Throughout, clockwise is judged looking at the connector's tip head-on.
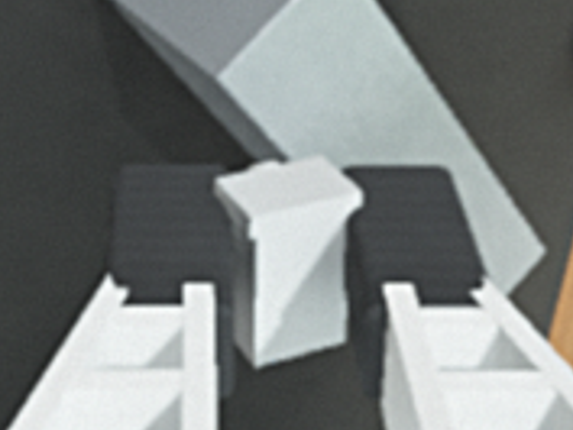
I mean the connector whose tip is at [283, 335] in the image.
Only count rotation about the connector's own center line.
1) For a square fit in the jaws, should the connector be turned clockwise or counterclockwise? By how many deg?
counterclockwise, 24°

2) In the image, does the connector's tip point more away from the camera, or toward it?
away
